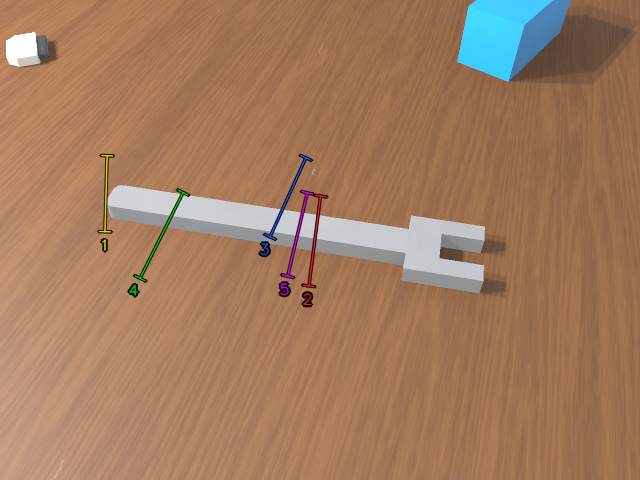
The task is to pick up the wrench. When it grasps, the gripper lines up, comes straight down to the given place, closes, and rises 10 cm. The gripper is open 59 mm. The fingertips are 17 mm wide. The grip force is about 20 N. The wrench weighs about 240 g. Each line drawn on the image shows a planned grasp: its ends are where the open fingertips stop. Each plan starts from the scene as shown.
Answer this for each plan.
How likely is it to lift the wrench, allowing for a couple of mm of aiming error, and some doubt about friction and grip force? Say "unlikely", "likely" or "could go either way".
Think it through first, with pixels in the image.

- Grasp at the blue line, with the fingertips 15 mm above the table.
Open fingertips: (270, 236) and (305, 157)
Way in: clear.
Between the pads: nothing. They close 6 mm short of it.
Answer: unlikely

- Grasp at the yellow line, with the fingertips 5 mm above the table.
Open fingertips: (107, 155) and (104, 231)
Way in: clear.
The fingers overlap it by 4 mm from their tips.
They meet a corner or a slope.
That's too steep for friction to hold.
Answer: unlikely
